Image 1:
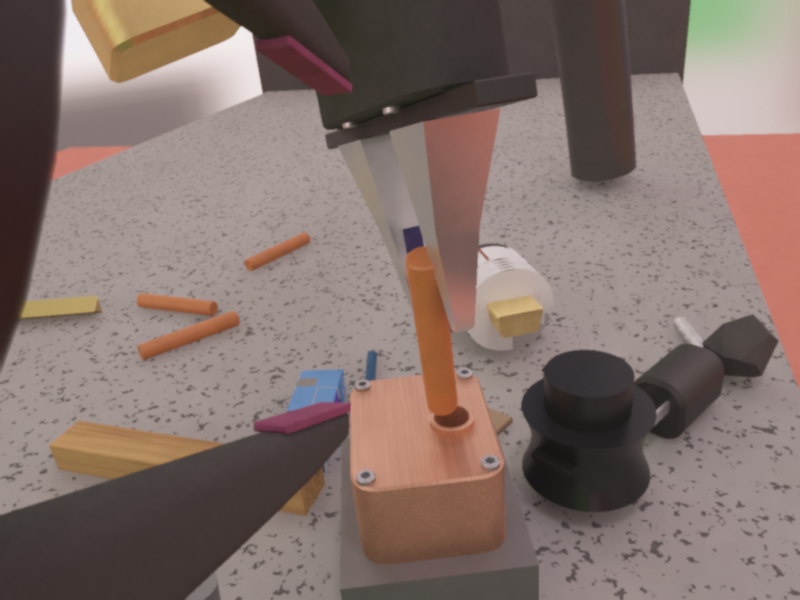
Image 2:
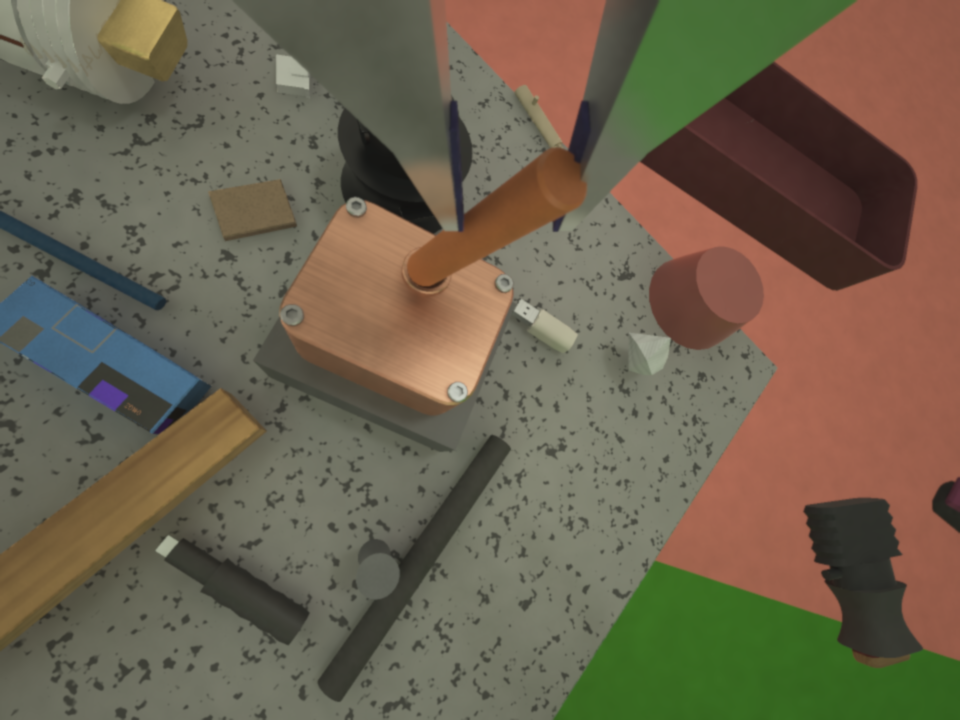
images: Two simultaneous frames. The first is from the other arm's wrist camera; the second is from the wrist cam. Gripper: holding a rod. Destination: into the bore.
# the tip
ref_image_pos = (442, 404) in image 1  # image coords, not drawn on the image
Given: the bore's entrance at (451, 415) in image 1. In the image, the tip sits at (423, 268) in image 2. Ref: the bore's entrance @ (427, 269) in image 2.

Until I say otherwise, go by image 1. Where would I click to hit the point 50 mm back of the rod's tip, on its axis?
(430, 308)

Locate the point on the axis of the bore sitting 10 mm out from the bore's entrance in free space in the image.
(450, 394)

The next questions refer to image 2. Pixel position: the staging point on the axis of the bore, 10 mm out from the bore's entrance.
(432, 256)

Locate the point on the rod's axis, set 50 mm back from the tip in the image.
(503, 217)

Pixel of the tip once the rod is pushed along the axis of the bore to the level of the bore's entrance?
(421, 275)

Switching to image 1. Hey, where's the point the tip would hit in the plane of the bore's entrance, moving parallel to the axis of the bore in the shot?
(443, 415)

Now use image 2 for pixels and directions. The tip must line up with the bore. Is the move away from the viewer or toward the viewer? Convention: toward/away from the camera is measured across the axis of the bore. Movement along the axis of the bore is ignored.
away

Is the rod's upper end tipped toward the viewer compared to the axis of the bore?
yes

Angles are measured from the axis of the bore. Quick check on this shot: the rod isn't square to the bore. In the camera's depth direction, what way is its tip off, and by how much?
Away from the camera, 5°
